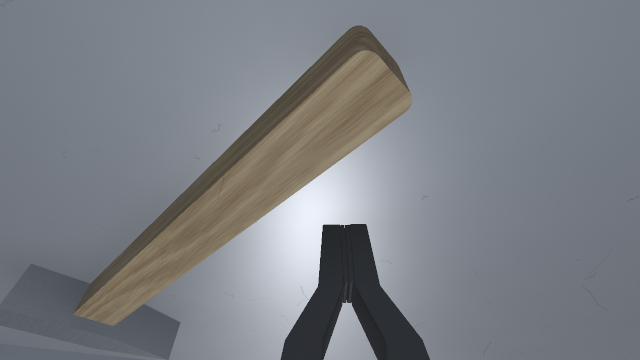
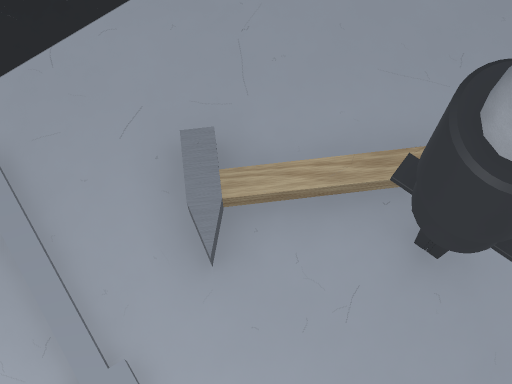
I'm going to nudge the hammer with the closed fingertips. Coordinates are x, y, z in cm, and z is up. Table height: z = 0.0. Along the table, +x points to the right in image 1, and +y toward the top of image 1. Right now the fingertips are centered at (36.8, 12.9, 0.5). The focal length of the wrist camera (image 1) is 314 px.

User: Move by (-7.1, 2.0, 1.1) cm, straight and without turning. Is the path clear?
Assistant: No
